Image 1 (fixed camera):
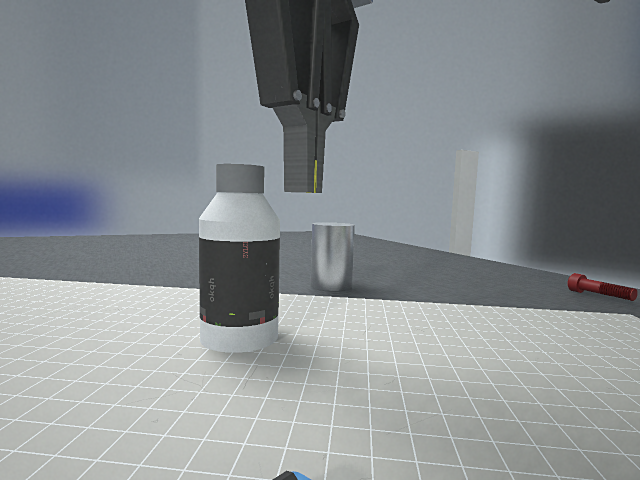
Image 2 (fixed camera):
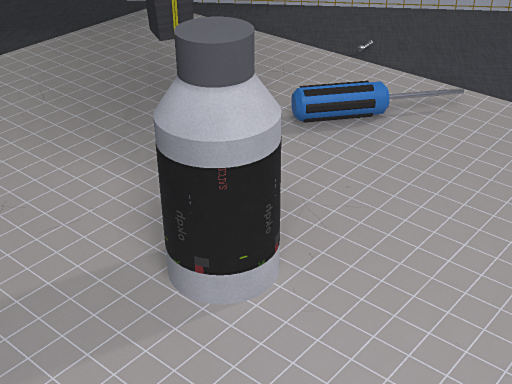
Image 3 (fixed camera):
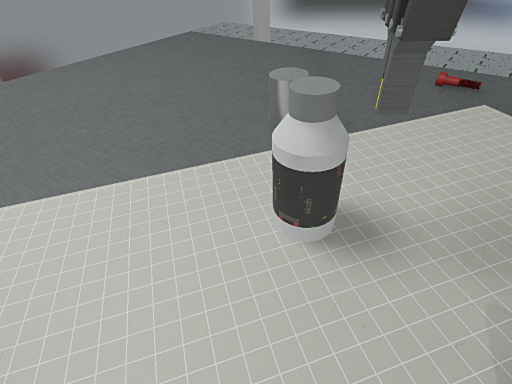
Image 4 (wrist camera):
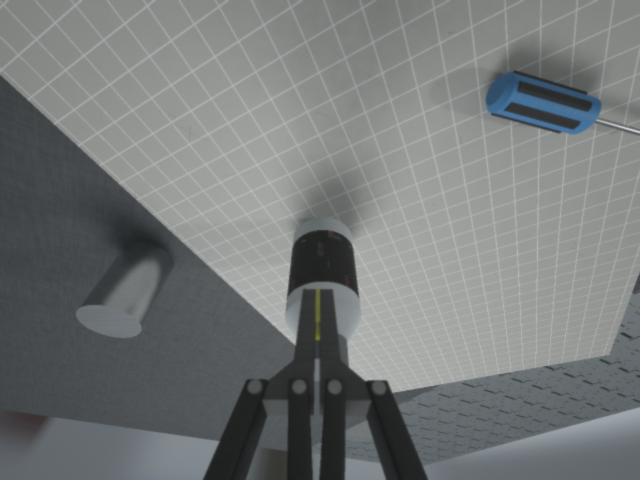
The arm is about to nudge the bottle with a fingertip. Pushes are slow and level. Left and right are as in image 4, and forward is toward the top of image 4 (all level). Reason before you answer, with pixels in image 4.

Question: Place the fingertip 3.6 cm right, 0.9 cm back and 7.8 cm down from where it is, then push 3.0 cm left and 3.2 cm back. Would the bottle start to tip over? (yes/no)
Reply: Center of mass: (322, 284)
Path: (370, 215) to (326, 248)
The push is 1.3 cm up, and the edge of the base is 2.4 cm past the center of mass.
Tipping takes table friction over about 1.8, and most tables have less.
Answer: no
